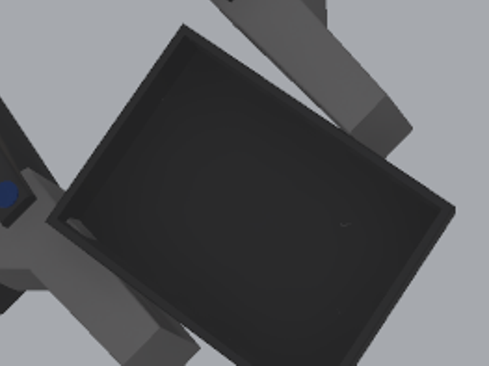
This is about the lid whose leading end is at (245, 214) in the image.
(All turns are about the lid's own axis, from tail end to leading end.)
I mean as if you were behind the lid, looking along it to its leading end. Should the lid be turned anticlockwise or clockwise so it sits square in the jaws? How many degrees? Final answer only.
10° anticlockwise
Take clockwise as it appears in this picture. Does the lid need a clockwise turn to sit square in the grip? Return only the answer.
Yes
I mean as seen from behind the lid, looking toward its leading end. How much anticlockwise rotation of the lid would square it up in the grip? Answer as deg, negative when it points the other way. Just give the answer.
10
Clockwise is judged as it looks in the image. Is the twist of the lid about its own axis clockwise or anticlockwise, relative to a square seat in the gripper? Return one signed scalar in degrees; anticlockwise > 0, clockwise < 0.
10
